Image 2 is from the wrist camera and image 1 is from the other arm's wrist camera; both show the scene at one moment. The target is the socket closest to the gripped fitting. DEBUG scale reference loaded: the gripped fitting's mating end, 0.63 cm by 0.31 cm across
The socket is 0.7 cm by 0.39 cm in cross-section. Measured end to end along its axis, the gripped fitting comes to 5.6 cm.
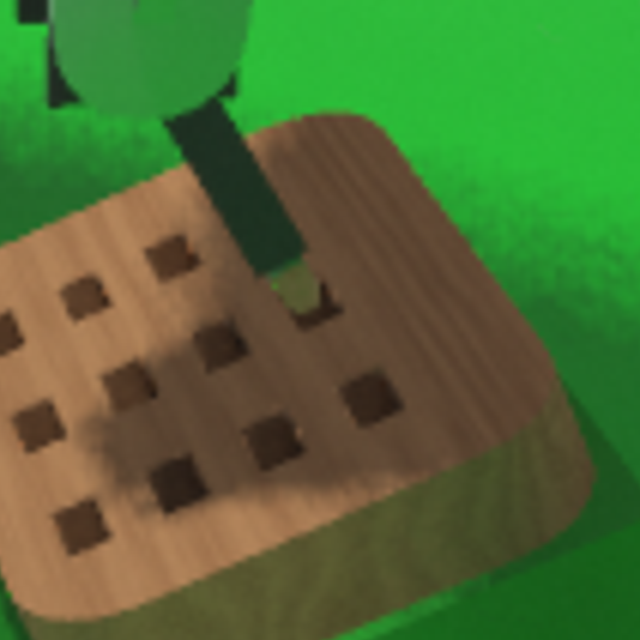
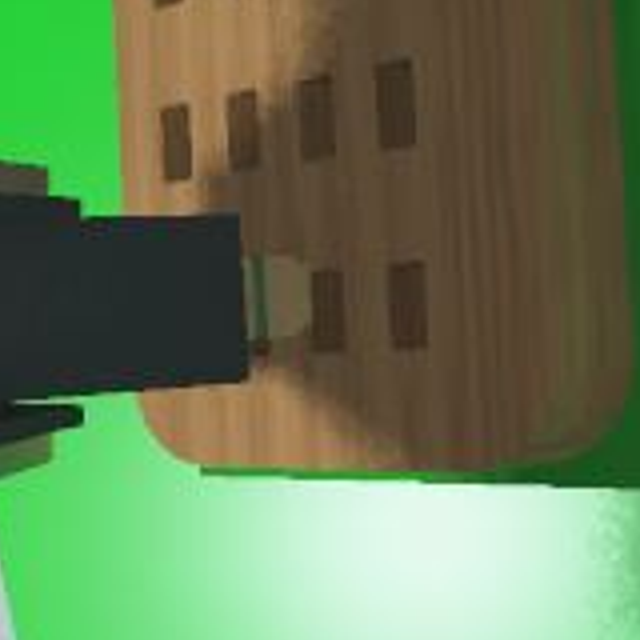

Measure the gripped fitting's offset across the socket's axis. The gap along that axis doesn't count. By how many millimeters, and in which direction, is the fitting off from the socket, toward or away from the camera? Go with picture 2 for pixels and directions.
2 mm away from the camera

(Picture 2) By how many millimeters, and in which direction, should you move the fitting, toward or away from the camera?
2 mm toward the camera

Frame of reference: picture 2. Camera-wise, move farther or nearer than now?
Nearer

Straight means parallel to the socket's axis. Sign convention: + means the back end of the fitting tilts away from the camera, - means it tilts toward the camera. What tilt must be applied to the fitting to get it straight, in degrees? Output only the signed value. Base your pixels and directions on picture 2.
-7

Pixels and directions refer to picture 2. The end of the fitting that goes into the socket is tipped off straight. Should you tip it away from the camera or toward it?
away

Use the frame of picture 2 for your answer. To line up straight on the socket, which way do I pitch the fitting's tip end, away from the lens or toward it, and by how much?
Away from the lens, 7°

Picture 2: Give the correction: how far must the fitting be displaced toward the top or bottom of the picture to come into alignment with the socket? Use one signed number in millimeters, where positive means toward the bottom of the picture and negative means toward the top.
+1 mm
